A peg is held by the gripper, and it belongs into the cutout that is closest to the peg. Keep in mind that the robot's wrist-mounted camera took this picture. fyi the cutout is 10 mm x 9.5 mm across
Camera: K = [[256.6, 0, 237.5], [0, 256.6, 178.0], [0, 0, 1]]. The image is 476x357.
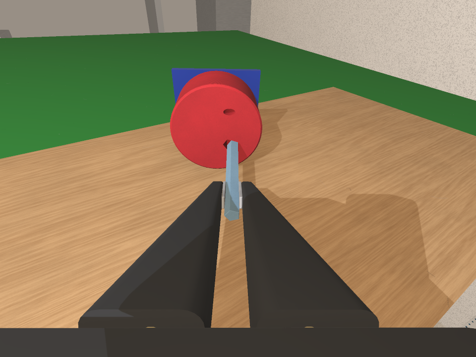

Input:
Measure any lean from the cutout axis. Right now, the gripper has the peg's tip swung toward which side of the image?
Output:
Right

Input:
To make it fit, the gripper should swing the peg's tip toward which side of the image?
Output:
Left

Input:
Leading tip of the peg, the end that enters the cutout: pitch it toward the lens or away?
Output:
Away

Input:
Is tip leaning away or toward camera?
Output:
toward

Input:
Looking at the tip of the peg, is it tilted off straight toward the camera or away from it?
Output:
Toward

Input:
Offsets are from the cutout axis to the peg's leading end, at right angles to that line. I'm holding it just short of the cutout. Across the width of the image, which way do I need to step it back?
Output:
To the left.
